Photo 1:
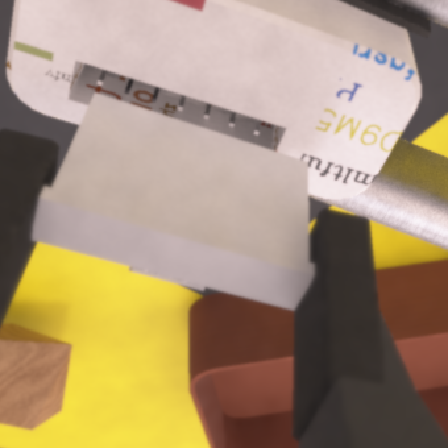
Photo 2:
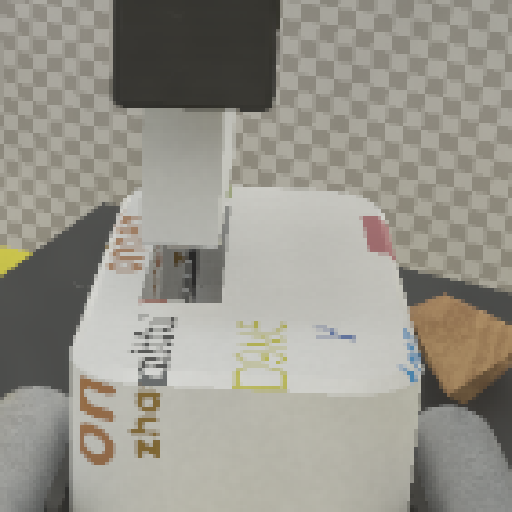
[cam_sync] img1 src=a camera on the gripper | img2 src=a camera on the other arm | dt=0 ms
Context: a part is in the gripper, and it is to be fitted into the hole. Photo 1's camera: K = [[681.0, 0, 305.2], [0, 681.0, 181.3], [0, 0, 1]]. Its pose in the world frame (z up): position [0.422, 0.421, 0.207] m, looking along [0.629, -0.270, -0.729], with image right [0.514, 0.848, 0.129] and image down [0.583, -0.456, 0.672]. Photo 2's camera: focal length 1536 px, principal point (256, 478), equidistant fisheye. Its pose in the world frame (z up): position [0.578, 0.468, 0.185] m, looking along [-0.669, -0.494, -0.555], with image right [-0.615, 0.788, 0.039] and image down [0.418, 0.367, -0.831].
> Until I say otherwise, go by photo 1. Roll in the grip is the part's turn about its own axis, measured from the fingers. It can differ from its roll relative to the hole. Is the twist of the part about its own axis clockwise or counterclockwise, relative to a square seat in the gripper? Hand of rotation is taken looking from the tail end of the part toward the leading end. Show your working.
Across its leading end, its midline runs from (90, 109) to (300, 176)
Square in the fingers, that would run from (89, 116) to (302, 171)
So it's rolled about 4° clockwise
Answer: clockwise
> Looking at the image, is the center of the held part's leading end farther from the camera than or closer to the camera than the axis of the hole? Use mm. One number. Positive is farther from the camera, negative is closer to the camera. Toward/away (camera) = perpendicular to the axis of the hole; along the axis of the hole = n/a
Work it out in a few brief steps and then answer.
Photo 1: leading end at (199, 144), hole at (178, 114)
Photo 2: leading end at (191, 198), hole at (189, 247)
Let g be the gap along the axis, d the offset away from photo 1's camera, and s the offset to the right in photo 1
s ≈ 4.0 mm
In photo 1 it looks 3.6 mm out along the axis: 0.57 g + 0.82 d - 0.03 s = 3.6
In photo 2 it looks 4.7 mm out along the axis: 0.96 g - 0.01 d - 0.29 s = 4.7
Solving: g = 6.1 mm, d = 0.3 mm
Answer: 0.3
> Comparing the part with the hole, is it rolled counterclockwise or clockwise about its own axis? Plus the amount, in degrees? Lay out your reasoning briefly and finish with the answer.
Across its leading end, its midline runs from (90, 109) to (300, 176)
Matched to the hole, that would run from (90, 111) to (300, 175)
So it's rolled about 1° clockwise
Answer: 1° clockwise
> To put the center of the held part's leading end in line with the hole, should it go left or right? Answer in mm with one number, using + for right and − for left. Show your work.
Leading end at (199, 144), hole at (178, 114)
Gap along the axis ≈ 6.2 mm
Pushed straight in, it lands at (204, 121)
Its miss has a component of 26.2 px right
Scale that way ≈ 6.54 px/mm
Offset = 26.2 / 6.54 = 4.0 mm
Answer: -4.0
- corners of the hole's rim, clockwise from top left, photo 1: (75, 60), (286, 128), (271, 162), (67, 99)
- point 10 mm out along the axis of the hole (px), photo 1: (168, 152)
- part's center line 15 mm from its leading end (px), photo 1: (185, 211)
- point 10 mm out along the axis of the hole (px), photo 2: (193, 150)
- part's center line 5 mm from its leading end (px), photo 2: (193, 147)
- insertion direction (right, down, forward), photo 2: [-0.05, 0.90, 0.43]
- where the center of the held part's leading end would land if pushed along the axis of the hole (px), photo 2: (189, 260)
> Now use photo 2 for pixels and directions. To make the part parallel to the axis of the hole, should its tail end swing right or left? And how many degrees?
0°
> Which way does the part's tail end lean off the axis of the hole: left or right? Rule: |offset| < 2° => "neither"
neither
